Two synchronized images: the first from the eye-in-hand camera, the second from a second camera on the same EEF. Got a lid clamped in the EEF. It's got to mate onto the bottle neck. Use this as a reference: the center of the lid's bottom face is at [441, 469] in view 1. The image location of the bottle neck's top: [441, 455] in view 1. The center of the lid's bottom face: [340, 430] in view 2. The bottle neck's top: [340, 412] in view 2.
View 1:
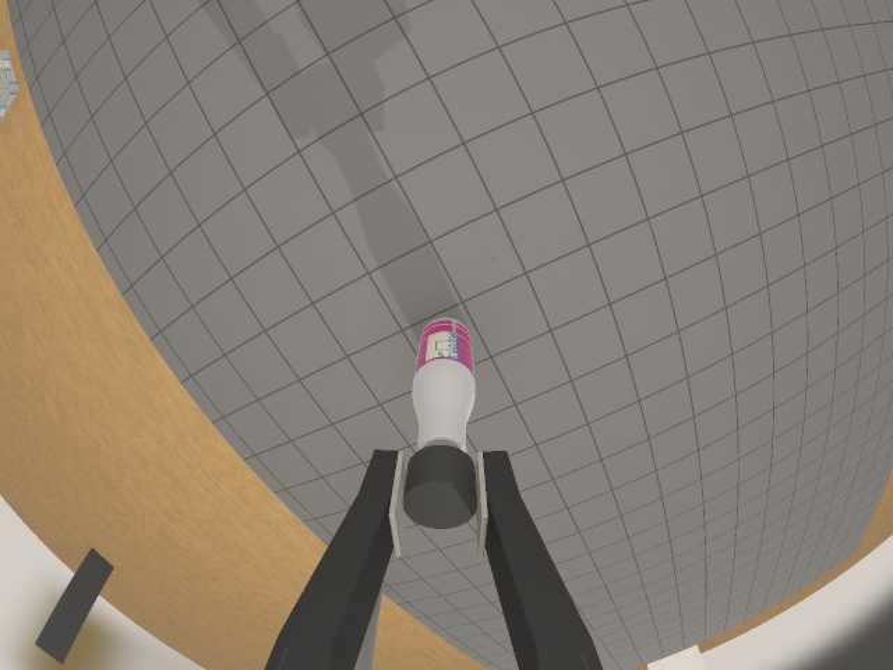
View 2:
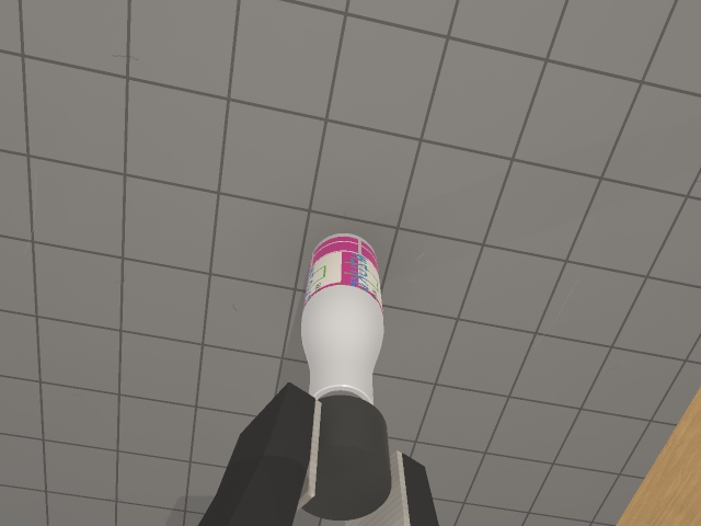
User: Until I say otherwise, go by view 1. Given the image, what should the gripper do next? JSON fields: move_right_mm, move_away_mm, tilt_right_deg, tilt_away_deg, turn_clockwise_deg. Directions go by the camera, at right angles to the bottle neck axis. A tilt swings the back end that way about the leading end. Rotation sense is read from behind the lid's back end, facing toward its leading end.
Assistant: {"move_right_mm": -0.1, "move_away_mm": -0.4, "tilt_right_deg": 0, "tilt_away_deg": 0, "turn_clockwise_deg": 0}
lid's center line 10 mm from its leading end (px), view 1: [440, 489]
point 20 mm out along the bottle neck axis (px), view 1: [440, 492]
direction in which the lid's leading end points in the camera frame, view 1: [0.00, -0.43, 0.90]
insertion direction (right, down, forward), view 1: [0.00, -0.43, 0.90]
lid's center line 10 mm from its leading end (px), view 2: [340, 458]
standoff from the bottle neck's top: 8 mm
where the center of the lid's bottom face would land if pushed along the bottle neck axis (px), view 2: [341, 411]
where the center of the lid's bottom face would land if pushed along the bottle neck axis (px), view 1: [441, 455]
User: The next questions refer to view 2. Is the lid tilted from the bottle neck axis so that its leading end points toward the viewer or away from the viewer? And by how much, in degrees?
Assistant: 0.2° toward
